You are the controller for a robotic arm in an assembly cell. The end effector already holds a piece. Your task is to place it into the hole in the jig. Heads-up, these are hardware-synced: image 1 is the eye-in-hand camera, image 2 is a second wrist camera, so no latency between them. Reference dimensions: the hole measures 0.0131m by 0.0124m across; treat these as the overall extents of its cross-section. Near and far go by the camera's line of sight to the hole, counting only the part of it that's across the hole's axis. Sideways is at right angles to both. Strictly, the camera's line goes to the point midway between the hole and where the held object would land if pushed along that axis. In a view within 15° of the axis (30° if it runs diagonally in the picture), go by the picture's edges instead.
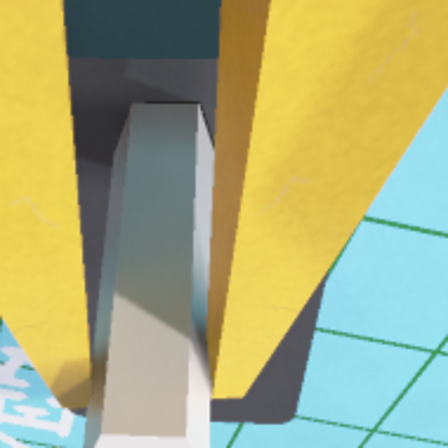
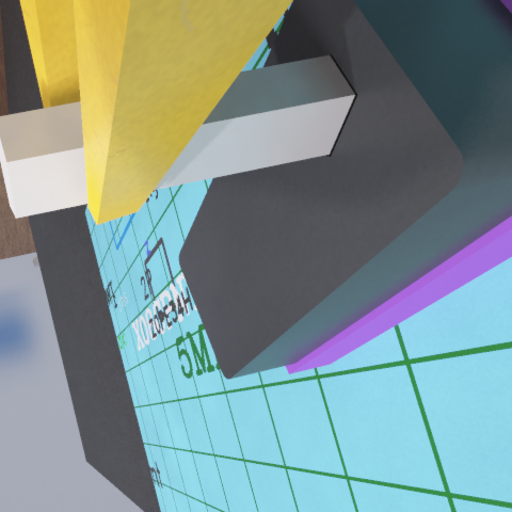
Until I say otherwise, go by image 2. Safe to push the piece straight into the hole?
Yes. It's lined up and straight, so slide it straight in.
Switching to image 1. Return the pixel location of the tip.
[164, 141]
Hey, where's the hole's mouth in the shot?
[165, 140]
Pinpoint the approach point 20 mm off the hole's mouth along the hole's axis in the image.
[157, 259]
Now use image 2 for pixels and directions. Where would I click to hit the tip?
[319, 110]
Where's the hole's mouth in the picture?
[320, 111]
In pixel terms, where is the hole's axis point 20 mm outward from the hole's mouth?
[192, 136]
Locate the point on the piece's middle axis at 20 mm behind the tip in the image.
[191, 136]
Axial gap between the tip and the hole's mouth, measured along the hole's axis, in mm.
0 mm
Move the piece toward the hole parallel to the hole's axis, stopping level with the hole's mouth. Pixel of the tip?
[320, 110]
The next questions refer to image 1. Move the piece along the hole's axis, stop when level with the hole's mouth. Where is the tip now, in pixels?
[164, 140]
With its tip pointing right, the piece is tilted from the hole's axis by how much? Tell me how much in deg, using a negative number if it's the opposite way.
0
